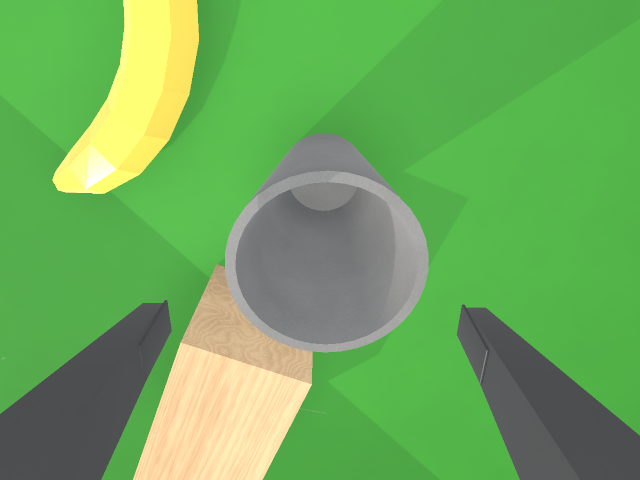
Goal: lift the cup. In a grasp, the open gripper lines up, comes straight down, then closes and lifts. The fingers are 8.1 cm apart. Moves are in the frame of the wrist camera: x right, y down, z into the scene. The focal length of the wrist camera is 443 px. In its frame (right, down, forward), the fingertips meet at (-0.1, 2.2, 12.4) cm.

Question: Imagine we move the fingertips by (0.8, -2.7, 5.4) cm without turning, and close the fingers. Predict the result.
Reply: It's held firmly, and lifts cleanly.

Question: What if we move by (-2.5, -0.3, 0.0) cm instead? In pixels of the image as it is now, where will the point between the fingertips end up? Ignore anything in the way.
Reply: (225, 308)

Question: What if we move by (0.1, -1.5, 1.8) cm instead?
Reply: (318, 259)

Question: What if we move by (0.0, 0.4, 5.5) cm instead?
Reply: (316, 303)

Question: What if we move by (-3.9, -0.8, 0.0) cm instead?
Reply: (175, 289)

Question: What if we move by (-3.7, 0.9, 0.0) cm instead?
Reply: (184, 350)

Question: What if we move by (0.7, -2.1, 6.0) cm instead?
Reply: (333, 241)

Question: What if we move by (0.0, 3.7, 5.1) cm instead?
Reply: (316, 387)

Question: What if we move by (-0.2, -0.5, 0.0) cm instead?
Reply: (308, 299)
